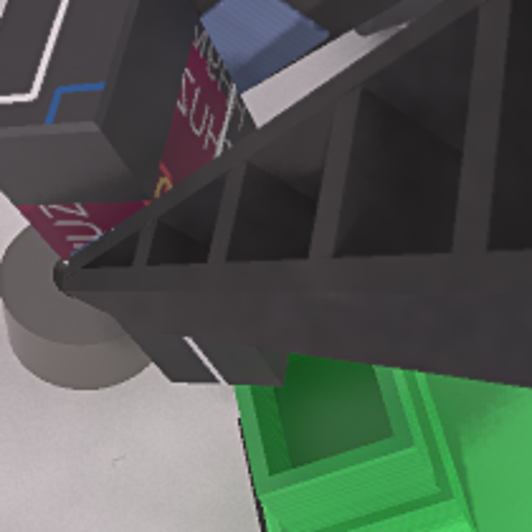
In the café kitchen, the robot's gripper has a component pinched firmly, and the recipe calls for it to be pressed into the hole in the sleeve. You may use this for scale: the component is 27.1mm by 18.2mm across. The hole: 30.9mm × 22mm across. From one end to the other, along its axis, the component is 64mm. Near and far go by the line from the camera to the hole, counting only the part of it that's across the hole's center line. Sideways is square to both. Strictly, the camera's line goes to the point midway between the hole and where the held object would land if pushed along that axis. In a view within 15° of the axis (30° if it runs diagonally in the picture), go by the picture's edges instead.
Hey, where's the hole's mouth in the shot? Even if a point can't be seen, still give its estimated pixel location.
[310, 377]
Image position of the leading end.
[243, 307]
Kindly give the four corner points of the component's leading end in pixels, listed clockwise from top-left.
[210, 237], [307, 235], [280, 384], [178, 380]
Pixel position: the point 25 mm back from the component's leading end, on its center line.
[184, 221]
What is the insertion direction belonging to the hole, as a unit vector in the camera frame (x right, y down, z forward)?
[0.36, 0.50, 0.78]
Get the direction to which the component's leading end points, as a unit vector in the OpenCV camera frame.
[0.36, 0.50, 0.78]
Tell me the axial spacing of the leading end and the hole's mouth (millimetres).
27.3
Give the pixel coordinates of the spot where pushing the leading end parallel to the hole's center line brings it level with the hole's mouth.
[295, 381]
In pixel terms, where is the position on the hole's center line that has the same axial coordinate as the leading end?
[260, 301]
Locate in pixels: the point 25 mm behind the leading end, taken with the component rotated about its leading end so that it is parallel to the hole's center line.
[184, 221]
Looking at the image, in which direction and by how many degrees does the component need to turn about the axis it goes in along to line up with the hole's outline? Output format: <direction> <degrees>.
counterclockwise 22
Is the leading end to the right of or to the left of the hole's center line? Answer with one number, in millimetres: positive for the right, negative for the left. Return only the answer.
-2.6
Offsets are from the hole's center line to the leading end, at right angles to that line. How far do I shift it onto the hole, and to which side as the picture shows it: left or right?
2.6 mm to the right
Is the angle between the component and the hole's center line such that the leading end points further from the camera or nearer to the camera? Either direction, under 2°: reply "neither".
neither
